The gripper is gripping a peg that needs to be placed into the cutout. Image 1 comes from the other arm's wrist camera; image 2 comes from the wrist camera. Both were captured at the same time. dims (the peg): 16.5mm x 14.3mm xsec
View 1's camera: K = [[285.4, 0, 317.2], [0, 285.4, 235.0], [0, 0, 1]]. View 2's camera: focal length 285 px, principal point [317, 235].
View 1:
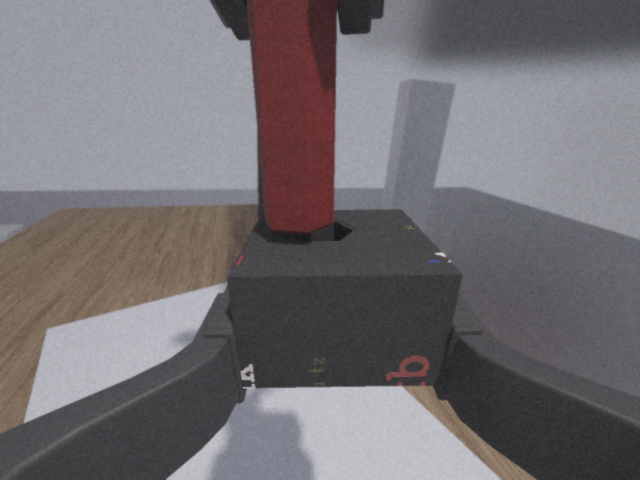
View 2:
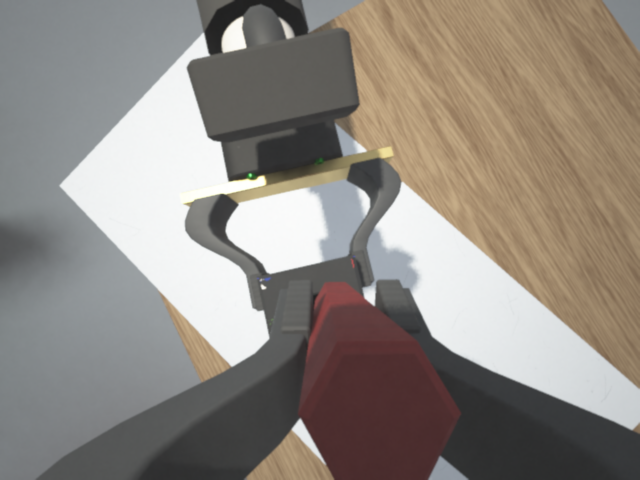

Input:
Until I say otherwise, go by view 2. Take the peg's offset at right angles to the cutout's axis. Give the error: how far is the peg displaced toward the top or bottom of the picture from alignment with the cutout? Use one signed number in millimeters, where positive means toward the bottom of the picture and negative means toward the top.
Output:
-4.8 mm
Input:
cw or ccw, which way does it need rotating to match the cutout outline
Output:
ccw
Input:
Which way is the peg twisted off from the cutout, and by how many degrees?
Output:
Clockwise, 12°
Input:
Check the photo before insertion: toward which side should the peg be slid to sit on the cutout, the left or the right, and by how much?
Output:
The left, 3.8 mm
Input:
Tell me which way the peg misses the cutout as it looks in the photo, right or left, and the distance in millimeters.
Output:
Right, 3.8 millimeters
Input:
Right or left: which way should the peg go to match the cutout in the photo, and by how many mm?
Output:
Left, 3.8 mm
